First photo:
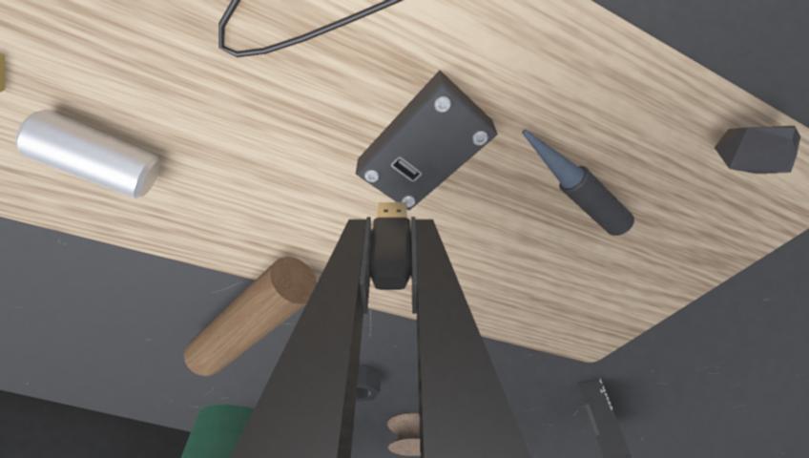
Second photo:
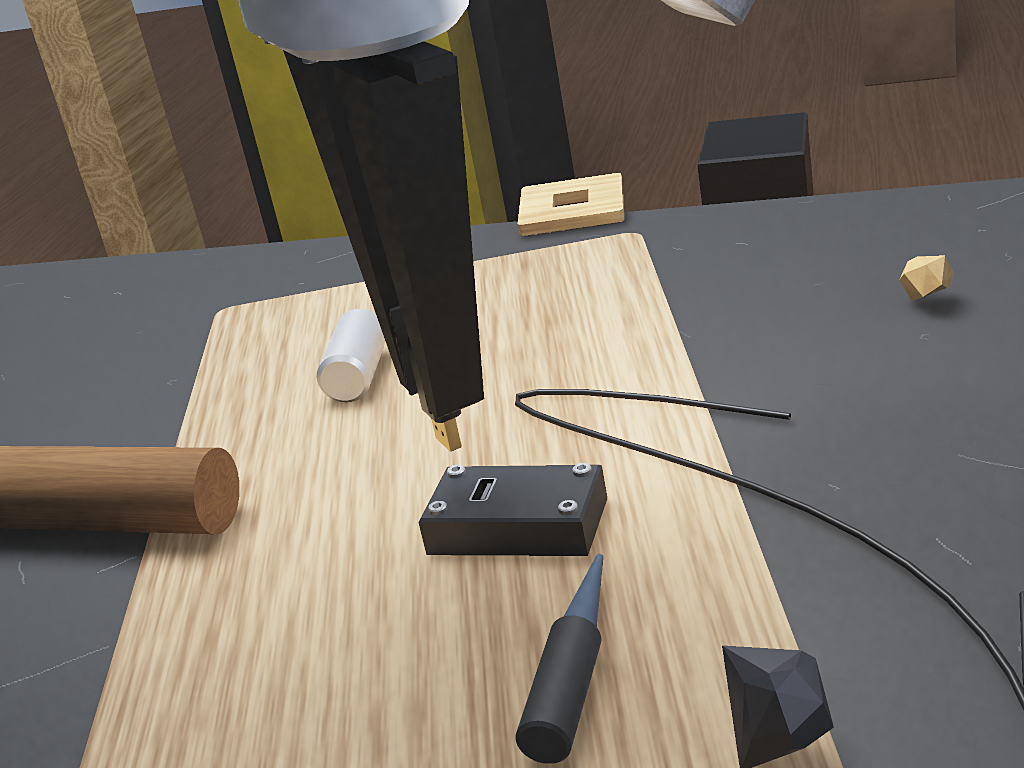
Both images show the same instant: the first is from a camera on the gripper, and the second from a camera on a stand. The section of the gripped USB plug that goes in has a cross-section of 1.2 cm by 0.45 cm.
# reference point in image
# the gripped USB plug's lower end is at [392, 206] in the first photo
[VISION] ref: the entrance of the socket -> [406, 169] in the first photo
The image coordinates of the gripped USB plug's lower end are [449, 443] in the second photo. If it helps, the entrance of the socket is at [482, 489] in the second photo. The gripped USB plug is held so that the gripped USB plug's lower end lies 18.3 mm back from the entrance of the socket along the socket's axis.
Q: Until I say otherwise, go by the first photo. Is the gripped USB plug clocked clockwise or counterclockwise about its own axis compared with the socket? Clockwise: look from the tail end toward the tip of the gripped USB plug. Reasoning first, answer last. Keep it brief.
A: Across its tip, its midline runs from [378, 206] to [407, 206]
Matched to the socket, that would run from [381, 198] to [403, 213]
So it's rolled about 41° counterclockwise
So: Counterclockwise

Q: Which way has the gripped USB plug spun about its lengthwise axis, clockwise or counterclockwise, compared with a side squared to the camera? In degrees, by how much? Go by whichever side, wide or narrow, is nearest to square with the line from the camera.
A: Counterclockwise, 3 degrees

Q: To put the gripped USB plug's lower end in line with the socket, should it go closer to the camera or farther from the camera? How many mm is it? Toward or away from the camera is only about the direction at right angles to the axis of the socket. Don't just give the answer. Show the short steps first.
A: The first photo: tip at [392, 206], socket at [406, 169]
The second photo: tip at [449, 443], socket at [482, 489]
Let g be the gap along the axis, d the offset away from the first photo's camera, and s the offset to the right in the first photo
s ≈ -5.7 mm
In the first photo it looks 15.2 mm out along the axis: 0.55 g + 0.83 d + 0.03 s = 15.2
In the second photo it looks 17.4 mm out along the axis: 0.85 g - 0.16 d - 0.5 s = 17.4
Solving: g = 18.3 mm, d = 6.4 mm
So: Closer, 6.4 mm
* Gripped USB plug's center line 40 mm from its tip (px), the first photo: [390, 280]
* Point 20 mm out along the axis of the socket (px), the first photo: [406, 197]
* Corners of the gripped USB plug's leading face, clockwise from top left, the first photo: [378, 202], [407, 202], [406, 210], [378, 210]
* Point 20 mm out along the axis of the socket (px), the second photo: [471, 438]
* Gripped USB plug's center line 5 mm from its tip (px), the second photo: [446, 430]
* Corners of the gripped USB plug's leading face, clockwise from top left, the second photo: [435, 438], [447, 433], [462, 447], [450, 452]
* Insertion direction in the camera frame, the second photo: [0.17, 0.87, 0.47]
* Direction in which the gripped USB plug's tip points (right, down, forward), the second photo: [0.18, 0.87, 0.47]
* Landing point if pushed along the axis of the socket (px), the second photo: [459, 489]
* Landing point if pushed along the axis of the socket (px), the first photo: [393, 180]

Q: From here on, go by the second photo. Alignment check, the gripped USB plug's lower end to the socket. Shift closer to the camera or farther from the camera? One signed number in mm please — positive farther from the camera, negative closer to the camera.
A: -3.6

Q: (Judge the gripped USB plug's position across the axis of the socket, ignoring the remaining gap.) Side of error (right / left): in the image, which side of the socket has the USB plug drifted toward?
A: Left

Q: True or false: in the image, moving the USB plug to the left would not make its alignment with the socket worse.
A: False

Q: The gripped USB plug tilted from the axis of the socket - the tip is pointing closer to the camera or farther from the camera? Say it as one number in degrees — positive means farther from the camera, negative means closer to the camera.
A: 0
